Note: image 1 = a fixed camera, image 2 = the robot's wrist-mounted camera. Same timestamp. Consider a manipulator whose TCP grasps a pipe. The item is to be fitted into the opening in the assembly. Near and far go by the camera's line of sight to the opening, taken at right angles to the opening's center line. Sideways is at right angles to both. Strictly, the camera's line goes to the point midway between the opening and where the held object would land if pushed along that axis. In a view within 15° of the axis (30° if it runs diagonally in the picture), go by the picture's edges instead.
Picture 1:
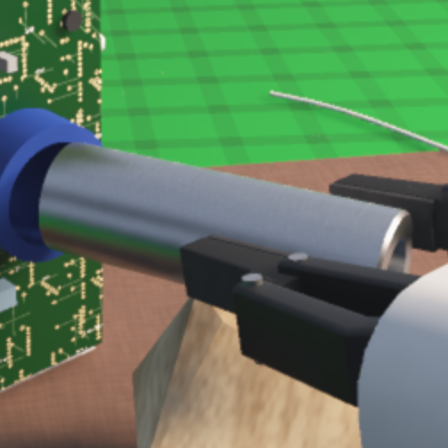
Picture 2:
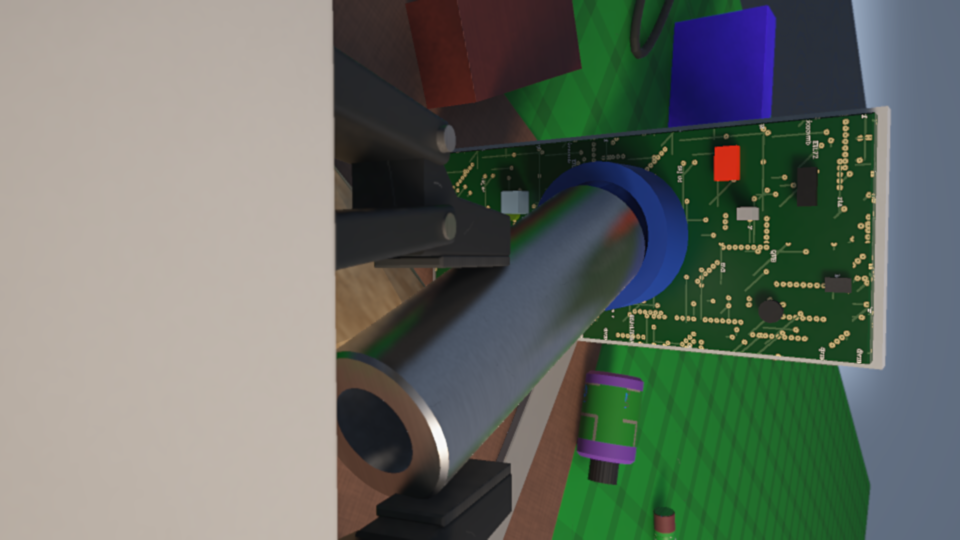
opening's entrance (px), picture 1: (52, 194)
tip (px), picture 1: (67, 196)
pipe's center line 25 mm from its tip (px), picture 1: (141, 214)
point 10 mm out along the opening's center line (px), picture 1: (73, 205)
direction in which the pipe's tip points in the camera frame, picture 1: [-0.83, -0.20, 0.52]
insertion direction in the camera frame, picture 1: [-0.58, -0.33, 0.74]
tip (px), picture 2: (589, 240)
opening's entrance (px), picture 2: (595, 236)
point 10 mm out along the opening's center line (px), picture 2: (579, 237)
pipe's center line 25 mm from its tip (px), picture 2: (550, 274)
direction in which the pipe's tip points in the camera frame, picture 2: [0.54, -0.40, 0.74]
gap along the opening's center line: 6 mm
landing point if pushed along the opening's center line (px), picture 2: (599, 239)
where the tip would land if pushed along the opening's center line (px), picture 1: (55, 189)
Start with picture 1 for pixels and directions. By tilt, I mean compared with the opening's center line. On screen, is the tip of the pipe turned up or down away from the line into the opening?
down
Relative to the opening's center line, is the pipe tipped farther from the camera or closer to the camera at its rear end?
farther
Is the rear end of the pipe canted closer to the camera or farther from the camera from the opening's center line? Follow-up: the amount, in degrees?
16° farther
